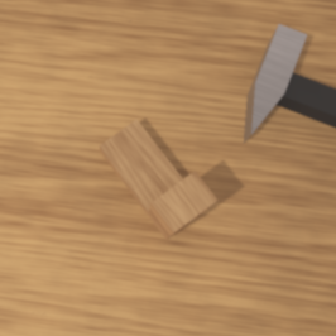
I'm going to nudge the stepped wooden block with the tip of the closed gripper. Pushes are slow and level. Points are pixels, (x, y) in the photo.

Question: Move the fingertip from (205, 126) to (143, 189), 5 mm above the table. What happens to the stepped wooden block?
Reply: It slides, and turns counterclockwise by about 40° (seen from above).
